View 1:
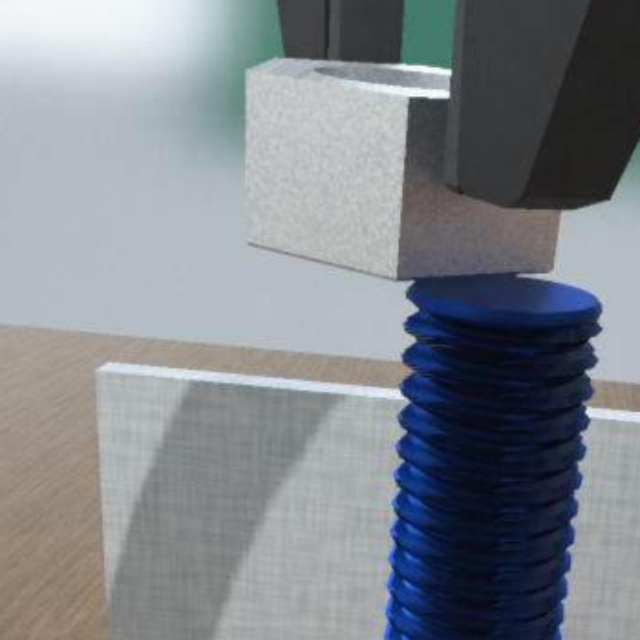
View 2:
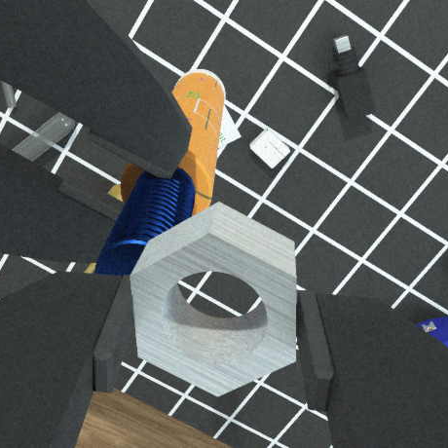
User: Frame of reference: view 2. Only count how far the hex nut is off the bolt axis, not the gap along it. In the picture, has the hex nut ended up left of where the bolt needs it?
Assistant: No

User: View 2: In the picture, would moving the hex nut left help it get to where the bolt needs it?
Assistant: Yes

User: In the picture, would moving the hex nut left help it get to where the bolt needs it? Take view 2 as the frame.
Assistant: Yes

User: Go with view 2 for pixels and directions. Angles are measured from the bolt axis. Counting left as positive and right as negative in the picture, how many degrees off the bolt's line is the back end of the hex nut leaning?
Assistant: 4°

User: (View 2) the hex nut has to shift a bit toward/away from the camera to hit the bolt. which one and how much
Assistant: away, 3.3 mm

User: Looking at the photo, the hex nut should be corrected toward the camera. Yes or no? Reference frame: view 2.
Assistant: No
